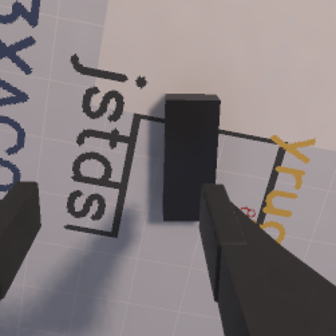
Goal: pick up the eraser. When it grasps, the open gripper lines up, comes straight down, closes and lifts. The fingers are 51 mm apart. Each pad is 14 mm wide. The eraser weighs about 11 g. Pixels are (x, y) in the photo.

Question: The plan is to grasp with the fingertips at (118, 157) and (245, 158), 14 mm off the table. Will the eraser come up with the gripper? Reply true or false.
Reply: false
